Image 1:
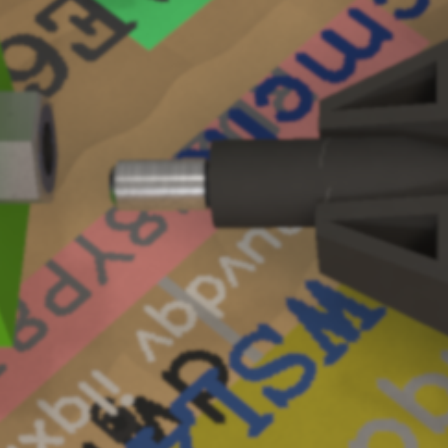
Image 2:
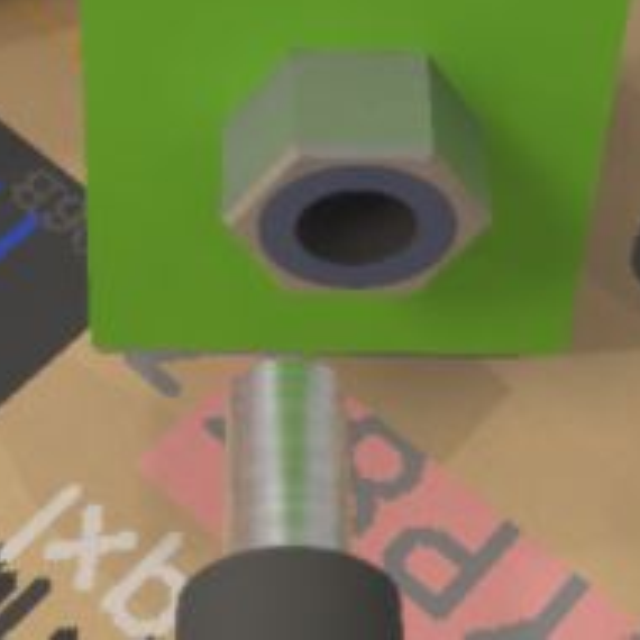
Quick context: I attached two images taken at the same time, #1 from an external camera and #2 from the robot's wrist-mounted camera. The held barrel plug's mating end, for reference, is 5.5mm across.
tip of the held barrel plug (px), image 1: [112, 185]
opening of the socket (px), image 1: [47, 148]
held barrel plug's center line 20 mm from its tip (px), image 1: [298, 183]
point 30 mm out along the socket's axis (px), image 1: [327, 148]
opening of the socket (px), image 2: [357, 227]
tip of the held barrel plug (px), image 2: [286, 378]
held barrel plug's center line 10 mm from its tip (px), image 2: [288, 584]
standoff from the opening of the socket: 7 mm
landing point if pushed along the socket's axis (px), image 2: [285, 253]
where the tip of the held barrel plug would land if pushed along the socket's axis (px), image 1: [48, 185]
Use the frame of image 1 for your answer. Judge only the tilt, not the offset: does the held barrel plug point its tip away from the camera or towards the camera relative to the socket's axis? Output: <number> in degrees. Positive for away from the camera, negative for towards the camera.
0
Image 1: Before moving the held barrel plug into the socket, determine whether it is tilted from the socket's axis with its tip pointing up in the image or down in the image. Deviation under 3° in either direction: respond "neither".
neither
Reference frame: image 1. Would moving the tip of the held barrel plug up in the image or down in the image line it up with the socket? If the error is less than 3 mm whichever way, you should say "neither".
up
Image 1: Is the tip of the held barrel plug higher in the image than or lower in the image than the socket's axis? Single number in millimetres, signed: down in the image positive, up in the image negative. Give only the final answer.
+4
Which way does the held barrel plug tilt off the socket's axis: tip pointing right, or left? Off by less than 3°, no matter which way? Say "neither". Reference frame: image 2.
neither
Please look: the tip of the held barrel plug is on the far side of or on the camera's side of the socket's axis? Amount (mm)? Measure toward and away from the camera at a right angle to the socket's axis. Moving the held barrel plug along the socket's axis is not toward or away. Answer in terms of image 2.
2 mm to the far side
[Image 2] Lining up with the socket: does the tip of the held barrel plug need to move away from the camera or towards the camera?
towards
